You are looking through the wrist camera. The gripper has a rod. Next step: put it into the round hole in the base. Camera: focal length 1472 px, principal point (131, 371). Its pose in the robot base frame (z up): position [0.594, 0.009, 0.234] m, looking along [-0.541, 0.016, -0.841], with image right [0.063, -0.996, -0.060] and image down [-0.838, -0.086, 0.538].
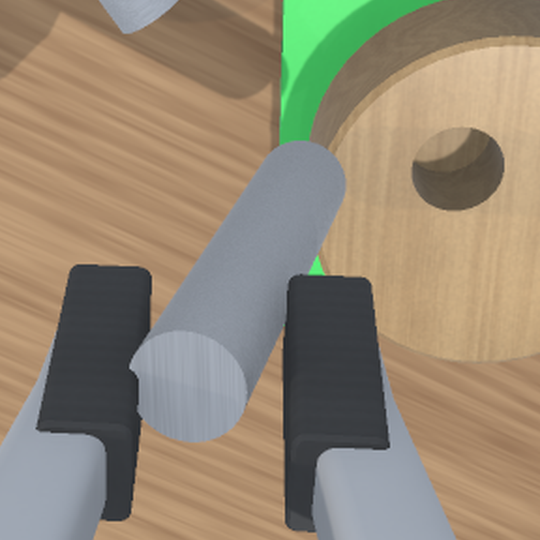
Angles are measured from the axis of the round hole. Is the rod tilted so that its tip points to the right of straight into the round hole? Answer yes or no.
yes
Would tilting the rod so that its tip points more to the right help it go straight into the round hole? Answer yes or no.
no
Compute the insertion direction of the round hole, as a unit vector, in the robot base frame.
[0.00, 0.00, -1.00]
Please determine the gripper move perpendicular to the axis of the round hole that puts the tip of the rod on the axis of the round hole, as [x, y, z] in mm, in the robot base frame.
[0.1, -24.1, 0.0]
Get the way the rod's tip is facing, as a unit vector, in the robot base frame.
[-0.10, -0.22, -0.97]
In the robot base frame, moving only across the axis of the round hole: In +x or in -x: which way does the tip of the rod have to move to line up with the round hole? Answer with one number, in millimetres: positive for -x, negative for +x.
-0.1
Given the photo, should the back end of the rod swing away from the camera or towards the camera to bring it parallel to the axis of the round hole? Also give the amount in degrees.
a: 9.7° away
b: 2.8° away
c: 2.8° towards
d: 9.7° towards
a
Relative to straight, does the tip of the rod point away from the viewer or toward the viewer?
away
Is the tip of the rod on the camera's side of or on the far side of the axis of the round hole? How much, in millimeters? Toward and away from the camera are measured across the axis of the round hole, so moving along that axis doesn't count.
camera's side, 7.6 mm
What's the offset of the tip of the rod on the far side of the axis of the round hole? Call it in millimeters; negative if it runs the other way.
-7.6
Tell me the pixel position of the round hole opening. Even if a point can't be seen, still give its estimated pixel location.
(457, 169)
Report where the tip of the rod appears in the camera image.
(301, 183)
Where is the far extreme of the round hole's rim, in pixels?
(464, 209)
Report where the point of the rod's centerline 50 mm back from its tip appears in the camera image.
(227, 315)
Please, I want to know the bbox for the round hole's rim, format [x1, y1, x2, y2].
[411, 127, 504, 210]
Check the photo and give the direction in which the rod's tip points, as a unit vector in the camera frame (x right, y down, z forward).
[0.27, -0.42, 0.86]
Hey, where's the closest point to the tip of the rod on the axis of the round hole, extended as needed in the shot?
(466, 197)
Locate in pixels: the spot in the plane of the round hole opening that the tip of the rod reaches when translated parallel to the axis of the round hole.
(299, 156)
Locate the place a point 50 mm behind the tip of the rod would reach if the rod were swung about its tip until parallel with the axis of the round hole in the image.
(317, 366)
